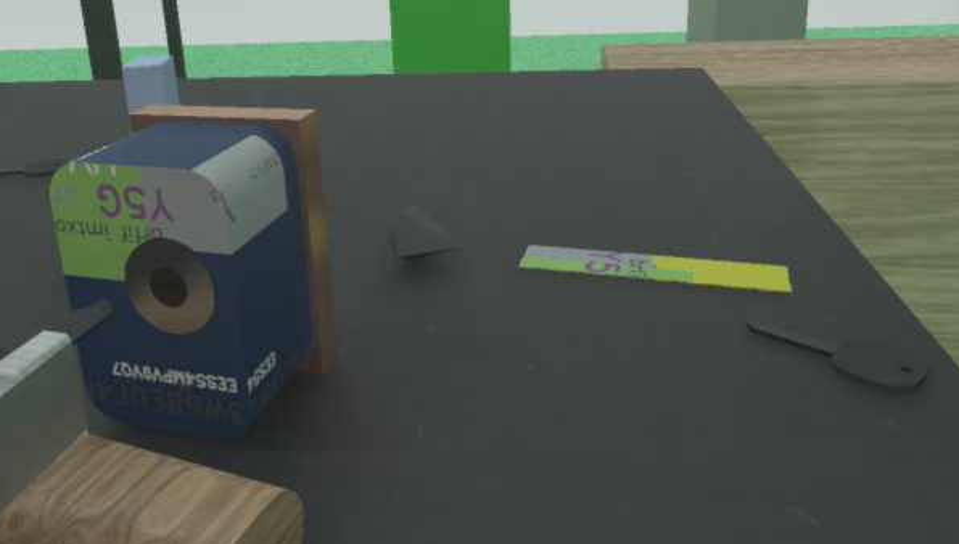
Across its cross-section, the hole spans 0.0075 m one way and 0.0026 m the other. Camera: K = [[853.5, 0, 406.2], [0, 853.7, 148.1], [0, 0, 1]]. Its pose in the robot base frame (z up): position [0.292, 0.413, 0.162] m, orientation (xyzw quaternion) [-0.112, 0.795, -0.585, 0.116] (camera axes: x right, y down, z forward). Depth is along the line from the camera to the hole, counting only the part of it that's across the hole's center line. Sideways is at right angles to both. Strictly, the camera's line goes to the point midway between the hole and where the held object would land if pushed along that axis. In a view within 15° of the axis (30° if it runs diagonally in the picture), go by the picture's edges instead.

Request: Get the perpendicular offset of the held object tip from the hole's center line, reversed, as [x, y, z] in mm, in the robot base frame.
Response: [1.1, 0.0, -9.2]
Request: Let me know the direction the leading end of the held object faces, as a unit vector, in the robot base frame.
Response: [0.00, -1.00, 0.00]
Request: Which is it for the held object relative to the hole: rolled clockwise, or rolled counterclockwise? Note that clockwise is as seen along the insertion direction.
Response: Clockwise
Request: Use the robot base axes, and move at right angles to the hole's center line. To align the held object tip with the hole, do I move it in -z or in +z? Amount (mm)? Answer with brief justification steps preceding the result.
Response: Move down in the image ≈ 6.8 mm, along [-0.58, 0.00, -0.81]
Move away from the camera ≈ 6.3 mm, along [0.81, 0.00, -0.58]
z: 6.8 × -0.81 + 6.3 × -0.58 = -9.2 mm
Final answer: -z, 9.2 mm
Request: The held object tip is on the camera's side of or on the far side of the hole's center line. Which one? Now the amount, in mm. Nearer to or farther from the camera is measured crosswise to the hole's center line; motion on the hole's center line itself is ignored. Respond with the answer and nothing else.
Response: Camera's side, 6.3 mm
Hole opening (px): [168, 287]
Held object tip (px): [106, 303]
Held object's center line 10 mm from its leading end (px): [81, 321]
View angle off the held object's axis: 46 degrees
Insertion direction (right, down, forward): [0.31, -0.29, 0.90]
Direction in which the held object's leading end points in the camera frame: [0.31, -0.29, 0.90]
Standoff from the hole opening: 28.3 mm
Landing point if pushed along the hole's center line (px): [167, 259]
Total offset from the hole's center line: 9.3 mm
